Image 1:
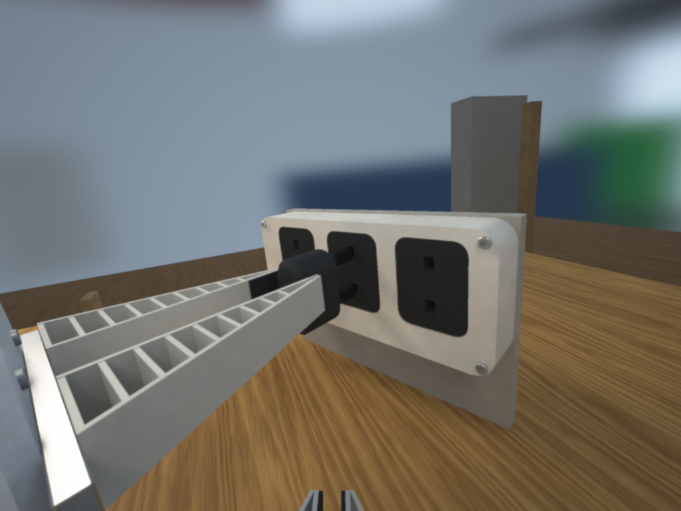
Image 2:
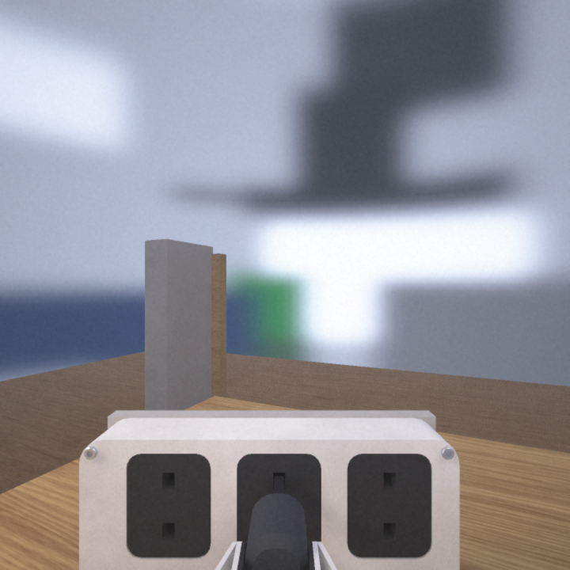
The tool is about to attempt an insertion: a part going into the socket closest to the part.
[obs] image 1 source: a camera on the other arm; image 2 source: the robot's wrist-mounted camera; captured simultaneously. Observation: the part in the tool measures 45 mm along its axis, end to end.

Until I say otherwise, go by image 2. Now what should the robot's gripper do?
It's lined up and straight, so push it straight in.
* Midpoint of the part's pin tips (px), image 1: (351, 272)
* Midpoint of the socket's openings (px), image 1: (352, 271)
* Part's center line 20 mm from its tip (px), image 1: (326, 283)
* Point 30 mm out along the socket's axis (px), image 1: (313, 288)
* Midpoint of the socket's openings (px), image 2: (279, 506)
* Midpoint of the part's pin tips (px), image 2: (279, 508)
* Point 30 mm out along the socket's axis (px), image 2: (277, 560)
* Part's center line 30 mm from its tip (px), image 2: (277, 562)
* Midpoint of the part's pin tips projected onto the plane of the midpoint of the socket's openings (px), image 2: (279, 506)
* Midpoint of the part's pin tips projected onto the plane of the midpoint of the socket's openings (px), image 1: (352, 271)
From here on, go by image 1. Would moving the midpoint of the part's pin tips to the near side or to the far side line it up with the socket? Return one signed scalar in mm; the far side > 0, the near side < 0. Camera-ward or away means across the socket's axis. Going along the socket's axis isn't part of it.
0.1
